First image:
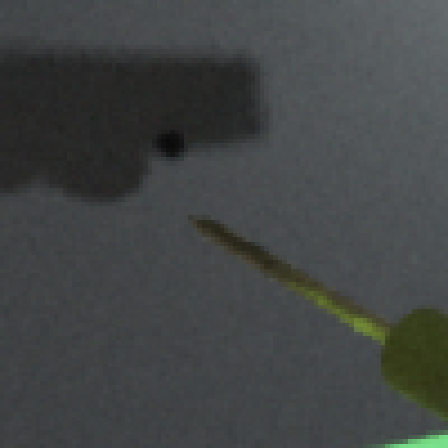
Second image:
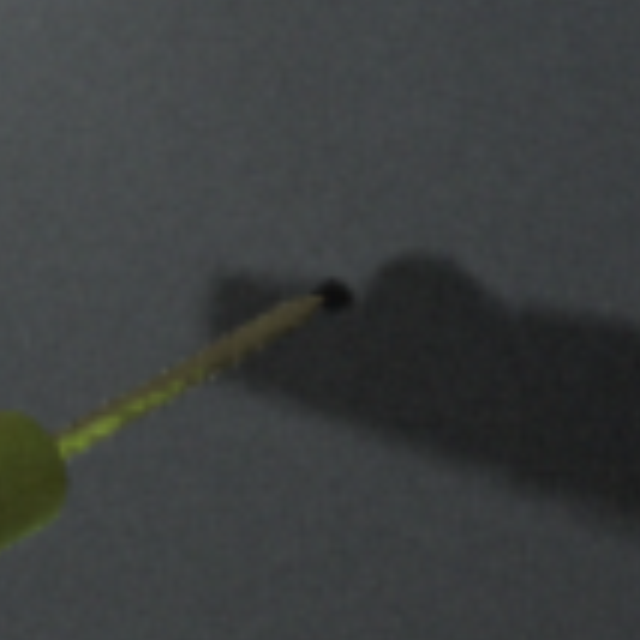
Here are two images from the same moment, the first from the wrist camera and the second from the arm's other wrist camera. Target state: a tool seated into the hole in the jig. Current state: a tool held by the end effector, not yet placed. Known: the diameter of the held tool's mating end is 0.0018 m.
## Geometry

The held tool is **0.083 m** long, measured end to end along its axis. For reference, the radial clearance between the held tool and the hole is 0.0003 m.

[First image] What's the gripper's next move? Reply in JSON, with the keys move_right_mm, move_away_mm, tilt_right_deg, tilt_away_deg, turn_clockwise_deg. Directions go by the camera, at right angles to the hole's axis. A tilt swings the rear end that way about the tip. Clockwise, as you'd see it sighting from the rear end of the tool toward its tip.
{"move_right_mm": 0.2, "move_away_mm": -3.5, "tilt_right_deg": -25, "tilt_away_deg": -4, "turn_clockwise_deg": 0}
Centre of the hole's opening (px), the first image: (171, 147)
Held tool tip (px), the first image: (190, 217)
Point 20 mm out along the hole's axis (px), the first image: (202, 248)
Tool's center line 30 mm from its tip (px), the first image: (410, 346)
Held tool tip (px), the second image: (321, 298)
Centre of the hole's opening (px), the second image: (333, 299)
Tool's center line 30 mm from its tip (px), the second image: (28, 463)
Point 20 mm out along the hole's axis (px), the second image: (289, 441)
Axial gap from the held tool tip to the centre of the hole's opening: 7.3 mm
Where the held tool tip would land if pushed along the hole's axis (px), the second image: (335, 251)
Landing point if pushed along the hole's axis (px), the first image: (179, 182)
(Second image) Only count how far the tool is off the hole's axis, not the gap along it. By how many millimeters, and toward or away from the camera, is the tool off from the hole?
3.4 mm toward the camera.
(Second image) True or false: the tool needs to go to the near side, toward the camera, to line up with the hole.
False
